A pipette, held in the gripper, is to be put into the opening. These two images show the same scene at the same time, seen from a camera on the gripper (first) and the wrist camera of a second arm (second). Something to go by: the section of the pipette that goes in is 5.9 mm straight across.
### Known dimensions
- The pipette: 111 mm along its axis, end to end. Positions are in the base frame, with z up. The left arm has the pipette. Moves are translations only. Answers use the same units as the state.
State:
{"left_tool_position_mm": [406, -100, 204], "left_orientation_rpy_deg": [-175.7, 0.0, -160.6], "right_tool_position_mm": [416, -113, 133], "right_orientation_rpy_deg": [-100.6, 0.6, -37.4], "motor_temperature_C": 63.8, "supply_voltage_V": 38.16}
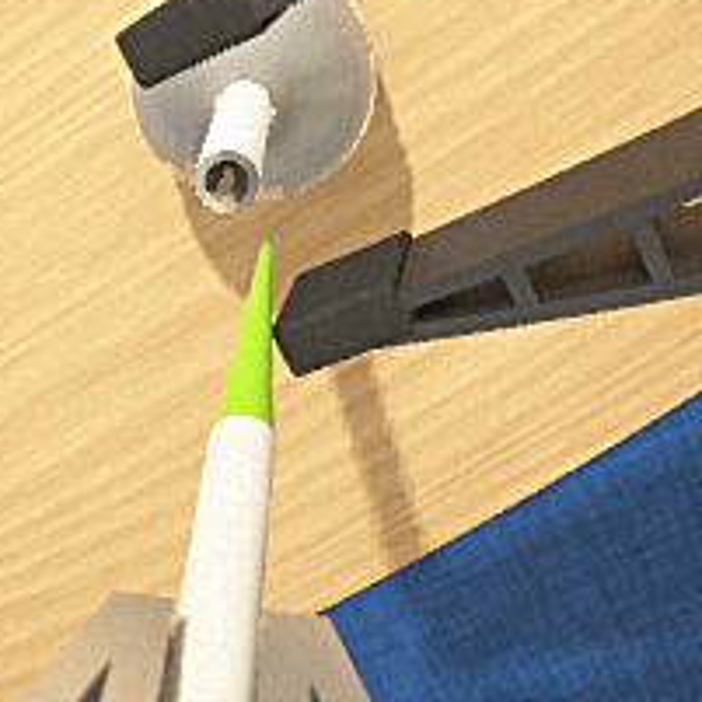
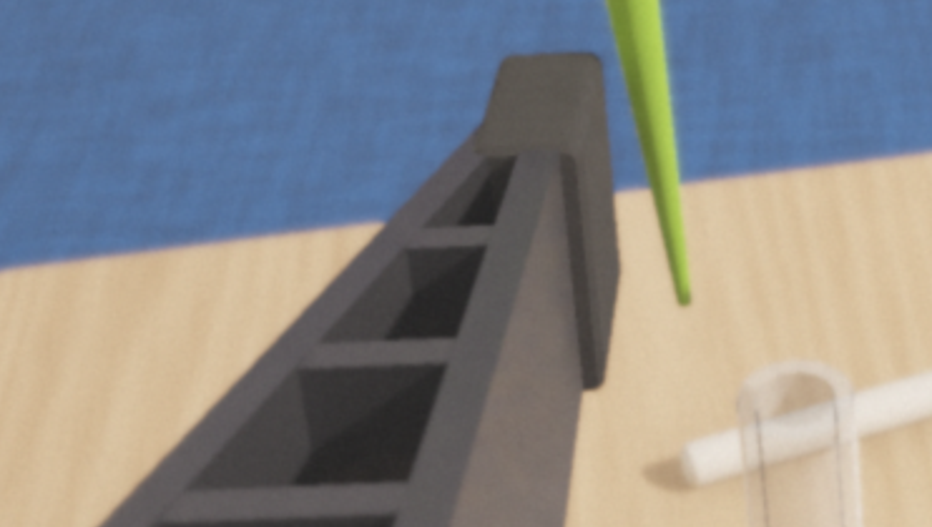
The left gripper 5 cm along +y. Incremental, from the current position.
[0, 50, 0]
